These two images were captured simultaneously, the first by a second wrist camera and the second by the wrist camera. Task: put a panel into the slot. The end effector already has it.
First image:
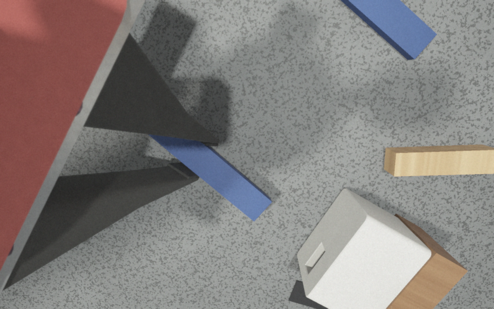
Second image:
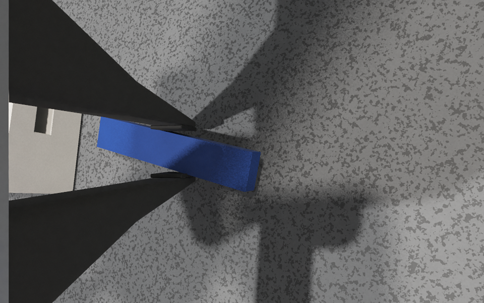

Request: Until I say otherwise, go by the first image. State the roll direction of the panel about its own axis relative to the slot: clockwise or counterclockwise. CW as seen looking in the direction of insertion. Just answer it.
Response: counterclockwise

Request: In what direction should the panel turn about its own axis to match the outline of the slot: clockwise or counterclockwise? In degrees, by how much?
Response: clockwise, 7 deg

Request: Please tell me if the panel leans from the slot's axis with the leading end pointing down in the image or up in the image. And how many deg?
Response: down, 10 deg

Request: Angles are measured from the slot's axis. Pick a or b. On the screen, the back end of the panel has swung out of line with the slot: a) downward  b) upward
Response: b

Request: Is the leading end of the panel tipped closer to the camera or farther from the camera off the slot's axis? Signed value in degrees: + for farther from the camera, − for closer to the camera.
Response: 5

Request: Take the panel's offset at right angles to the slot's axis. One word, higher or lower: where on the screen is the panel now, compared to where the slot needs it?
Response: higher

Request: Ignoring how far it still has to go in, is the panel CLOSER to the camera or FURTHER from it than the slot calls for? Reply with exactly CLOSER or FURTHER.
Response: FURTHER

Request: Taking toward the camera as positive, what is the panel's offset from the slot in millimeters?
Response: -5 mm

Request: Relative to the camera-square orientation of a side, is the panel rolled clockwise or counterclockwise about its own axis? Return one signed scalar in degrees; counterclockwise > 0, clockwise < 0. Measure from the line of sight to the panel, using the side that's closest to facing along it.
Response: -12
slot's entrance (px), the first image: [314, 258]
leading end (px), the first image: [262, 209]
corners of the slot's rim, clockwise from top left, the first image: [321, 242], [324, 251], [307, 274], [305, 264]
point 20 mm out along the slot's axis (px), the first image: [284, 242]
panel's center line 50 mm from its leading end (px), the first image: [195, 153]
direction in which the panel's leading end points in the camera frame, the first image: [0.75, 0.65, 0.14]
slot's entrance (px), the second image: [44, 117]
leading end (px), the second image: [104, 131]
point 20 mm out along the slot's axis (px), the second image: [67, 115]
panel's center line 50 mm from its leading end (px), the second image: [178, 151]
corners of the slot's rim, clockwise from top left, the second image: [38, 100], [53, 104], [50, 134], [34, 131]
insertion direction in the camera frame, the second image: [-0.87, 0.00, 0.50]
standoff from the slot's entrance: 39 mm
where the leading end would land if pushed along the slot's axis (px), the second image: [57, 133]
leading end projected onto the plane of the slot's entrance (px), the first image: [318, 240]

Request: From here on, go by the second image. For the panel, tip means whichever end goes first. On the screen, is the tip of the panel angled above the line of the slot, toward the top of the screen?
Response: Yes

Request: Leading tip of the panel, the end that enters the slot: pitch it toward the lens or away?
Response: Toward the lens

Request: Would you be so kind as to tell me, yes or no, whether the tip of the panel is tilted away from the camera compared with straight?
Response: Yes
